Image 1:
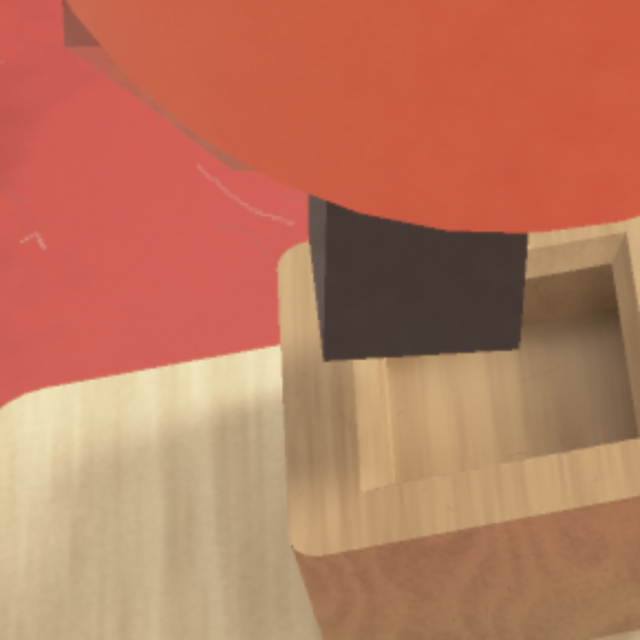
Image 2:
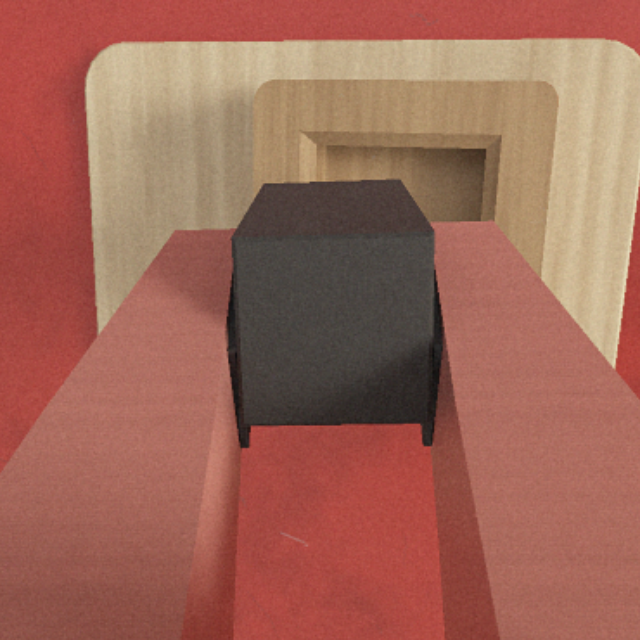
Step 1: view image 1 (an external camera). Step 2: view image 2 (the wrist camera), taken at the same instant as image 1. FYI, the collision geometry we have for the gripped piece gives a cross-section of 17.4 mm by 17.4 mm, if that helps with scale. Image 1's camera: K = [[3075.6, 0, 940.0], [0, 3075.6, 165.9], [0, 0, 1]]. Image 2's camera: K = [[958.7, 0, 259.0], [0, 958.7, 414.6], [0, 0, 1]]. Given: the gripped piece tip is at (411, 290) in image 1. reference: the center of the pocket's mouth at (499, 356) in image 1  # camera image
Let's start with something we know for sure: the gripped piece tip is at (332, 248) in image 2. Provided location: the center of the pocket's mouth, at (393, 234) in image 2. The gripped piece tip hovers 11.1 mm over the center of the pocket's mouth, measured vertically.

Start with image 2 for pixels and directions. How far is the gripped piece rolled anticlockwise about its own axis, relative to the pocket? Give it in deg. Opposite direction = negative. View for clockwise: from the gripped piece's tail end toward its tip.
2
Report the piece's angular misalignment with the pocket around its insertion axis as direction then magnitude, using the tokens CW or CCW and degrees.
CCW 2
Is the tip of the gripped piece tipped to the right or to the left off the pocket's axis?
left
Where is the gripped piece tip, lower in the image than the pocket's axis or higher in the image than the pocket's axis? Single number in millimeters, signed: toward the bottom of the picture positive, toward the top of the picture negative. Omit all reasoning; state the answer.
1
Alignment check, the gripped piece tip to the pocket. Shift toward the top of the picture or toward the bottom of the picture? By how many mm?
up, 1 mm
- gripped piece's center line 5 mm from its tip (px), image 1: (413, 251)
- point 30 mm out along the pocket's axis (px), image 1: (441, 123)
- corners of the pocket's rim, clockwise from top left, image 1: (368, 292), (608, 249), (635, 423), (381, 471)
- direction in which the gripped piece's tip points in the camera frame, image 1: [-0.15, 0.74, 0.65]
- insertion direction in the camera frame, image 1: [0.07, 0.72, 0.69]
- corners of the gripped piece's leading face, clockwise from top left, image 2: (263, 183), (399, 178), (398, 312), (268, 315)
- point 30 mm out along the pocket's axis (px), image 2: (350, 273)
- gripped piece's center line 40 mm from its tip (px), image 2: (333, 323)
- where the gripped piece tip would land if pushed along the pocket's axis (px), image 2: (349, 236)
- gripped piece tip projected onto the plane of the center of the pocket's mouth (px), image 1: (434, 372)
